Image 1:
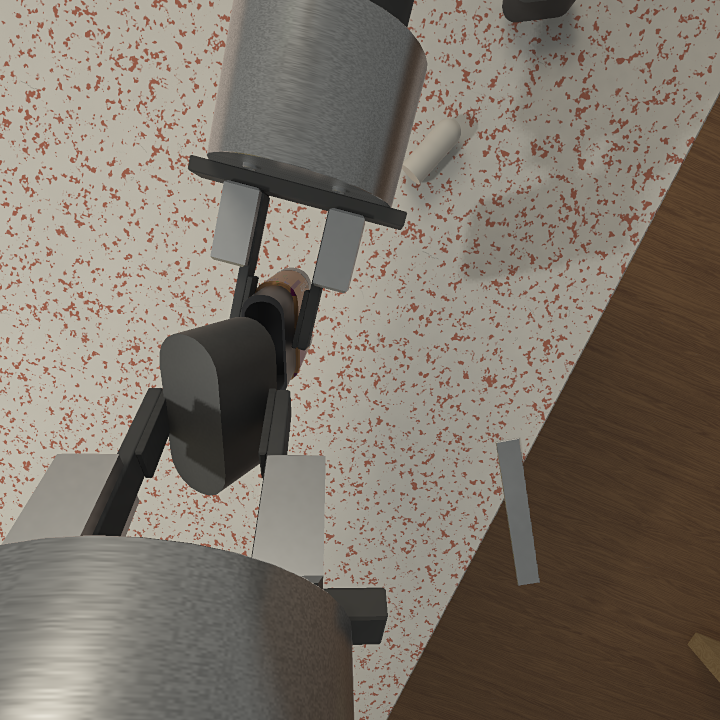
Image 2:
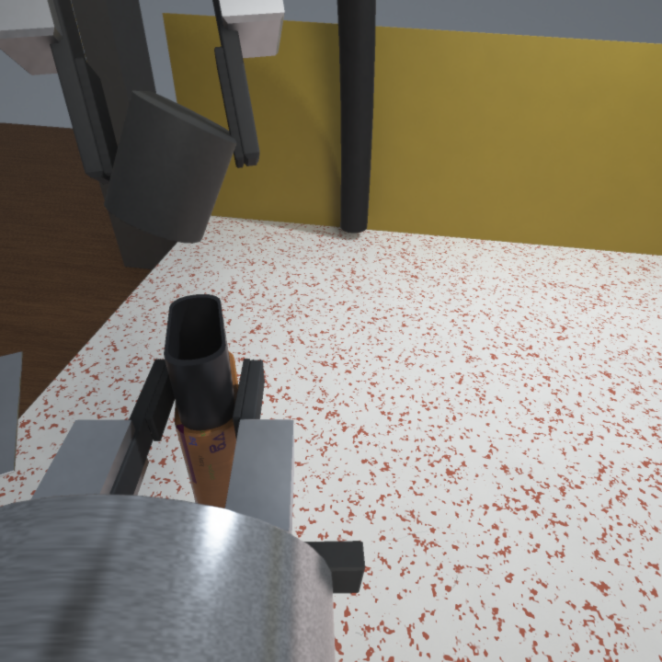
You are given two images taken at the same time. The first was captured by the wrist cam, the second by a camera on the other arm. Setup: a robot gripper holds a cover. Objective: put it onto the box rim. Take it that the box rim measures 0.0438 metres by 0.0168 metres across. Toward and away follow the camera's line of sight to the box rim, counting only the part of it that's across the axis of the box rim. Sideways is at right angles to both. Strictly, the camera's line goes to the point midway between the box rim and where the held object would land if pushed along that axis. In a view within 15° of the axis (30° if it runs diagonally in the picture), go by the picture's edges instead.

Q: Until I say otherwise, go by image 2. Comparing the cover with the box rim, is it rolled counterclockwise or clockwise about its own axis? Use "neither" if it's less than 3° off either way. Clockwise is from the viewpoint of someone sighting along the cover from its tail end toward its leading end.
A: neither
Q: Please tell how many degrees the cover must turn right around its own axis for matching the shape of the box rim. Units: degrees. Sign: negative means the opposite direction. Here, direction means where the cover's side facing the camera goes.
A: 2
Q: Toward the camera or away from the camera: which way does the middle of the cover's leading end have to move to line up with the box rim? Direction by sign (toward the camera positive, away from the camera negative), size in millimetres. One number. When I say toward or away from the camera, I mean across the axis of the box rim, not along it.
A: 3.5
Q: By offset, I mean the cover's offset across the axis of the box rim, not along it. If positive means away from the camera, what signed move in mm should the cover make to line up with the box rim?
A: -3.5 mm
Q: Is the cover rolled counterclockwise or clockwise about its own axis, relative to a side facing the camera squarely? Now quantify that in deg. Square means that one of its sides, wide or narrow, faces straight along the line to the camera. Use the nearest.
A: Clockwise, 1°
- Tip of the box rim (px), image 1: (264, 349)
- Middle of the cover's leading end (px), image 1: (250, 390)
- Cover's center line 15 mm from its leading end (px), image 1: (216, 407)
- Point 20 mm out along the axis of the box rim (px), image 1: (252, 366)
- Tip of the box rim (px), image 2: (195, 324)
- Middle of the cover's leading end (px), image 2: (161, 207)
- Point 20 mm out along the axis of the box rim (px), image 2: (183, 263)
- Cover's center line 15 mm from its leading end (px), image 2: (178, 152)
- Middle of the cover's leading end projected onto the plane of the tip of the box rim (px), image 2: (185, 320)
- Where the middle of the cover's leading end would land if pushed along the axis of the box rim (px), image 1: (272, 357)
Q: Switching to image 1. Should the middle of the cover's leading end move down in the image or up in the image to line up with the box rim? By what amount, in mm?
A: Up, 3.3 mm
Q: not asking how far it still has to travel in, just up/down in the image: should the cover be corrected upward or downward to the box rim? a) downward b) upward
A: b
